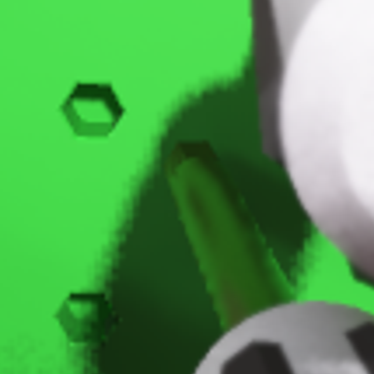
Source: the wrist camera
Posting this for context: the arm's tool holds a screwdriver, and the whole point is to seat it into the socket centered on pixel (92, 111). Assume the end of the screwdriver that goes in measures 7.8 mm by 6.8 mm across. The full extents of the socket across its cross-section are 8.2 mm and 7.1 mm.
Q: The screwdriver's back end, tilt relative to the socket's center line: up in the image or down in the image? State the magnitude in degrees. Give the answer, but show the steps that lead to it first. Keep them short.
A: Leading end at [191, 164]
50 mm back along its center line: [250, 295]
If it were straight, that would be at [181, 290]
The difference has a component of 6.2 px down in the image
At about 9.35 px/mm, that's 6.2 / 9.35 = 0.7 mm
Its back end leans asin(0.7 / 50) = 1° that way, so its leading end points up in the image
=> Down, 1 deg
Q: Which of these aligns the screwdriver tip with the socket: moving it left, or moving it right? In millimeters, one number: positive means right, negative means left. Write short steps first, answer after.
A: Leading end at [191, 164], socket at [92, 111]
Gap along the axis ≈ 0.6 mm
Pushed straight in, it lands at [192, 163]
Its miss has a component of 98.6 px right
Scale that way ≈ 7.62 px/mm
Offset = 98.6 / 7.62 = 12.9 mm
=> -12.9
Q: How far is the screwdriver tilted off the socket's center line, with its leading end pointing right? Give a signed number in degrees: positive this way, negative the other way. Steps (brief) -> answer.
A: Leading end at [191, 164]
50 mm back along its center line: [250, 295]
If it were straight, that would be at [181, 290]
The difference has a component of 69.0 px right
At about 9.86 px/mm, that's 69.0 / 9.86 = 7.0 mm
Its back end leans asin(7.0 / 50) = 8° that way, so its leading end points left
=> -8
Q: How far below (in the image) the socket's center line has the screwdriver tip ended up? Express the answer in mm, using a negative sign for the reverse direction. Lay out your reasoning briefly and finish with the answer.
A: Leading end at [191, 164], socket at [92, 111]
Gap along the axis ≈ 0.6 mm
Pushed straight in, it lands at [192, 163]
Its miss has a component of 52.1 px down in the image
Scale that way ≈ 7.4 px/mm
Offset = 52.1 / 7.4 = 7.0 mm
=> +7.0
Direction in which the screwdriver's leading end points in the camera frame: [-0.15, -0.25, 0.96]
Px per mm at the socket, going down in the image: 7.5
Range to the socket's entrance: 21.0 cm
